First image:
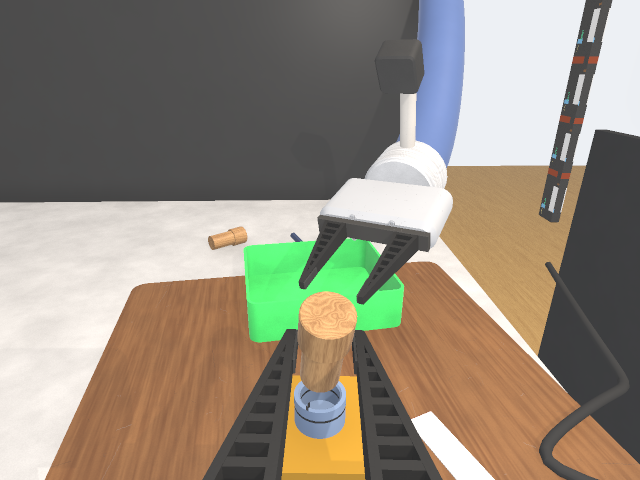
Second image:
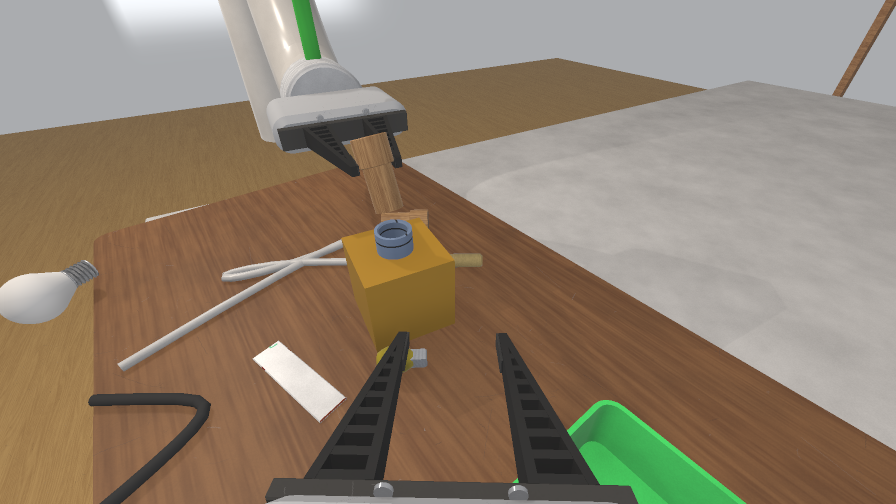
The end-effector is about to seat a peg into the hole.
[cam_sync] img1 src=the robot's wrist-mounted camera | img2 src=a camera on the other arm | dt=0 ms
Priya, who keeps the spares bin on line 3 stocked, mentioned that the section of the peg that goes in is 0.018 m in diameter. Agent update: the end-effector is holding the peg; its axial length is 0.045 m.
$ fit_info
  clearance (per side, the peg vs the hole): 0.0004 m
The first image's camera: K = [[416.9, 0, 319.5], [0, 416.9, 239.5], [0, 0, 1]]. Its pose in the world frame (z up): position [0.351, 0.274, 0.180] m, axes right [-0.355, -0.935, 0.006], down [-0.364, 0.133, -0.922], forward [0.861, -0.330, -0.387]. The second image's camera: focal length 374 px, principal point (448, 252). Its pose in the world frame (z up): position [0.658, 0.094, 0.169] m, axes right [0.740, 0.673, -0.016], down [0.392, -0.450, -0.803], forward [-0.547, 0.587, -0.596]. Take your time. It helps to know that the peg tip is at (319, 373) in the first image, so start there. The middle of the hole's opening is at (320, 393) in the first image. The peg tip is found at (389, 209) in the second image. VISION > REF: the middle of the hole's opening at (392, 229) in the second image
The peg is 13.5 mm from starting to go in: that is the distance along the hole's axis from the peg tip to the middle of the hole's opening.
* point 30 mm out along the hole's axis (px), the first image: (320, 340)
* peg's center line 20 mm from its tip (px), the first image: (323, 349)
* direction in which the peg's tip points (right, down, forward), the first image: [-0.07, 0.72, 0.69]
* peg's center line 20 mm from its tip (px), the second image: (380, 178)
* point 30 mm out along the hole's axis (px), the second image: (387, 187)
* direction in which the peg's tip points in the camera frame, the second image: [0.23, 0.92, 0.32]
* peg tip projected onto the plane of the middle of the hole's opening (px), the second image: (391, 227)
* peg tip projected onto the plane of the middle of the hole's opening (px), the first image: (319, 396)

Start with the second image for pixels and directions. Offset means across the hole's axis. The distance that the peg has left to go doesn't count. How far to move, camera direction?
2.4 mm toward the camera.

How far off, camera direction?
2.4 mm too far from the camera.

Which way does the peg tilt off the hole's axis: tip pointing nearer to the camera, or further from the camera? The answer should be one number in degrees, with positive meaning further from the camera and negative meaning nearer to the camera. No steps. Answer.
-19

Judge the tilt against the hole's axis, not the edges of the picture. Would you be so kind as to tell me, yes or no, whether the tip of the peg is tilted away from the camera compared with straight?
No

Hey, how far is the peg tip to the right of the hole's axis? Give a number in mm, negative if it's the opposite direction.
-0.5
